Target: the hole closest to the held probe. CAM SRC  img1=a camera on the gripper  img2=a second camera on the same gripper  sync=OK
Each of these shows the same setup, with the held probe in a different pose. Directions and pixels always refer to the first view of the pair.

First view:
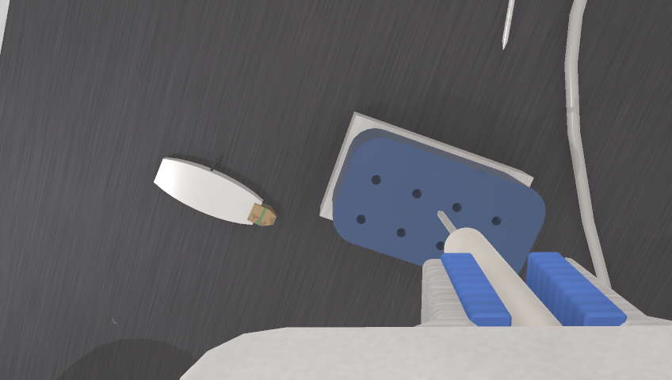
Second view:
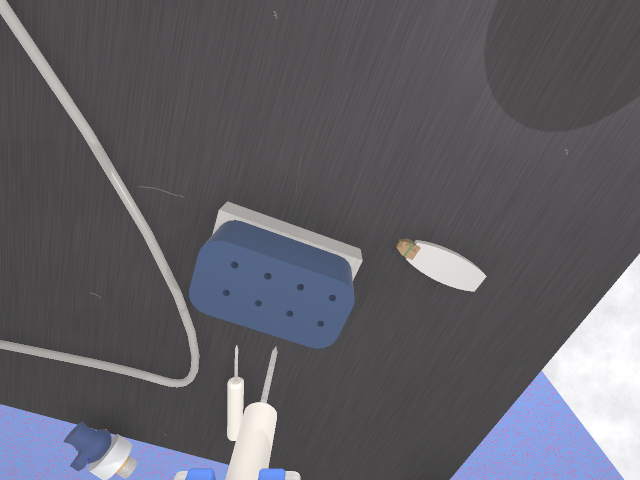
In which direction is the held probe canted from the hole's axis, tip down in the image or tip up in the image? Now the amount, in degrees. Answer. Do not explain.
0°
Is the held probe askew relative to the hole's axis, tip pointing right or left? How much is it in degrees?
0°
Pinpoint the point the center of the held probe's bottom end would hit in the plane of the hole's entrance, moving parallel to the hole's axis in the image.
(425, 193)

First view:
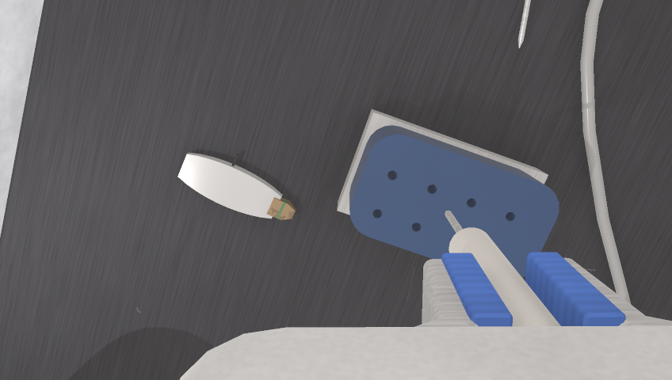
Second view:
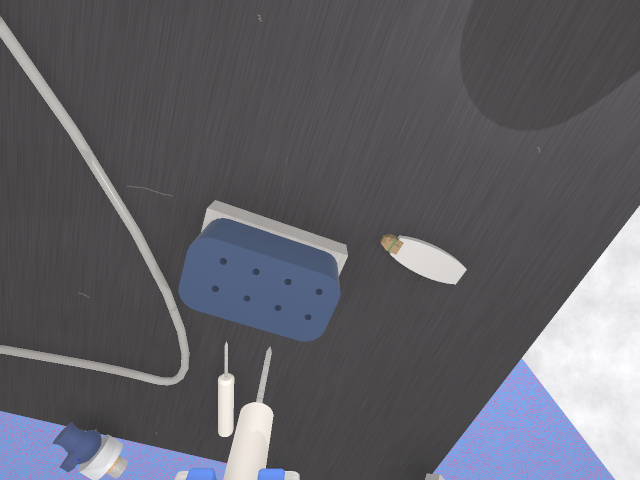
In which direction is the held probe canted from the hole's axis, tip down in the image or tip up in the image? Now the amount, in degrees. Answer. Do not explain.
0°
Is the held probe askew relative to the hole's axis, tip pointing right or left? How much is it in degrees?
0°
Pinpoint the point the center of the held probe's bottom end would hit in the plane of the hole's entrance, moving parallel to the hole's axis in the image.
(432, 189)

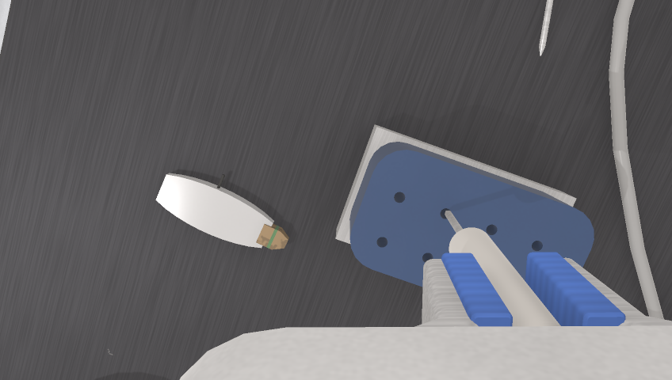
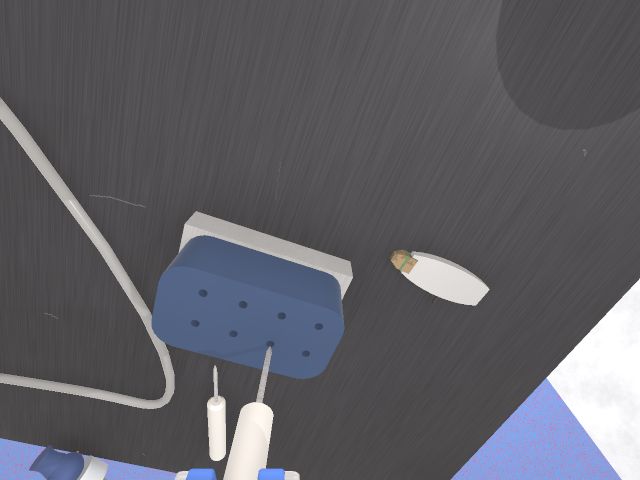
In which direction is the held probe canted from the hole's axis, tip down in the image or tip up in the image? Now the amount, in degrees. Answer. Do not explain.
up, 3°
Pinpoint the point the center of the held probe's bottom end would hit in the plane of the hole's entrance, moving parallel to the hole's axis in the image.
(446, 210)

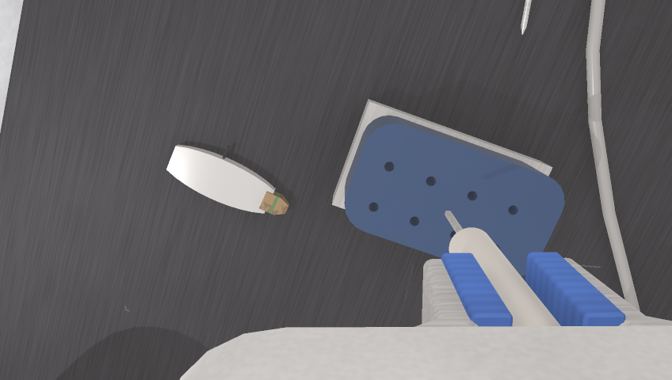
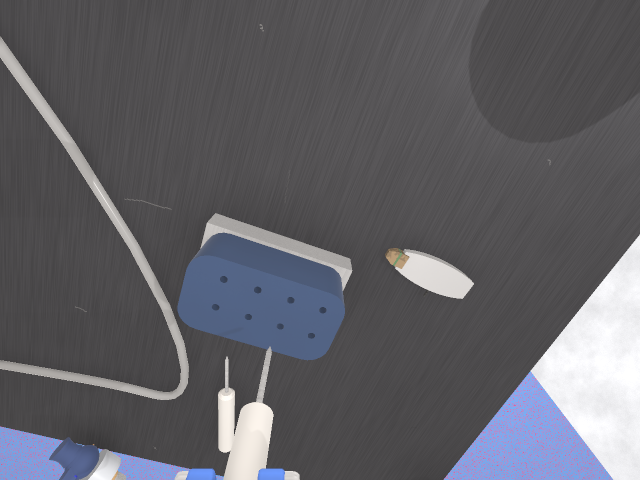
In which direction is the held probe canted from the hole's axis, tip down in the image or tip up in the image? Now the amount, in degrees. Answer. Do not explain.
0°
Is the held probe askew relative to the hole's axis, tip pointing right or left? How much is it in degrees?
0°
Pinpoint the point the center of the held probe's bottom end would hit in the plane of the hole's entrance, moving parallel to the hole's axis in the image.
(435, 194)

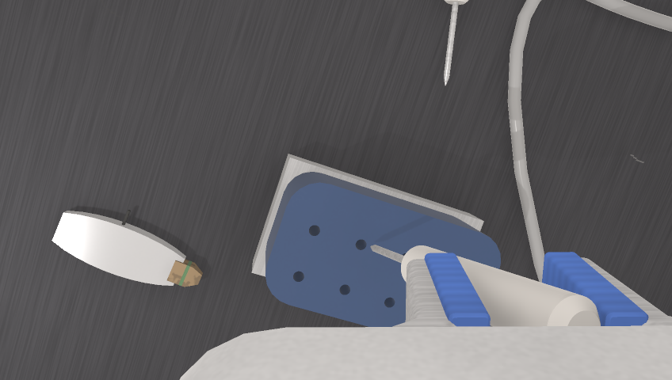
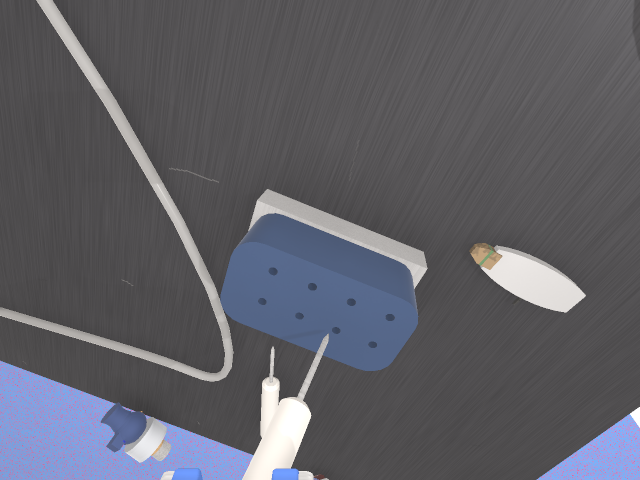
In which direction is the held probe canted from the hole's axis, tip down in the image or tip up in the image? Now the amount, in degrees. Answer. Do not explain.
down, 6°
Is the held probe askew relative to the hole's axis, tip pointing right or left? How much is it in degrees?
left, 11°
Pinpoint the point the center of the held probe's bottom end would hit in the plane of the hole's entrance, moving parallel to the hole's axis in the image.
(369, 244)

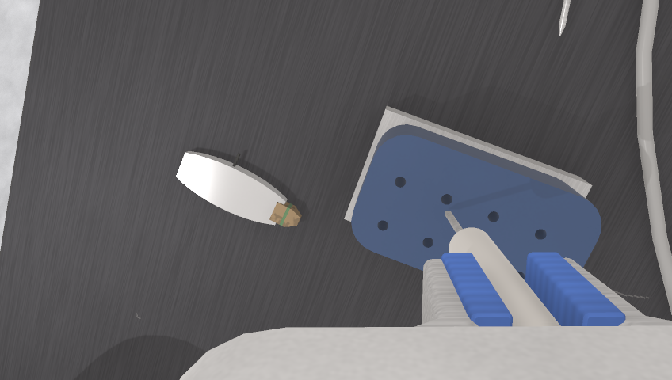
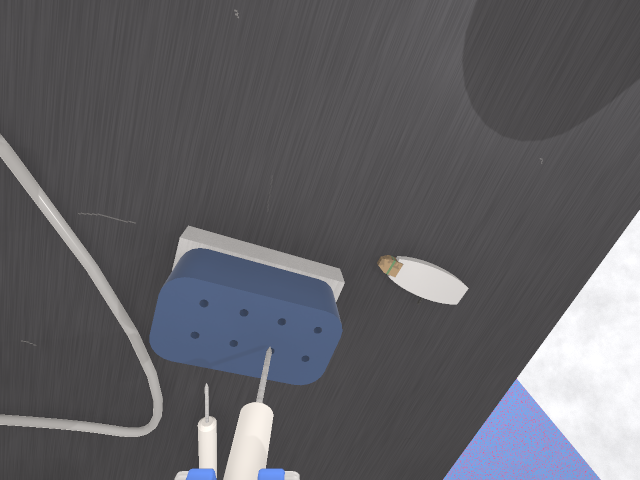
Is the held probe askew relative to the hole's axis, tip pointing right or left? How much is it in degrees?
left, 6°
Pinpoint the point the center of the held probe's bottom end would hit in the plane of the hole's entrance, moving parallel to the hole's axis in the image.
(446, 209)
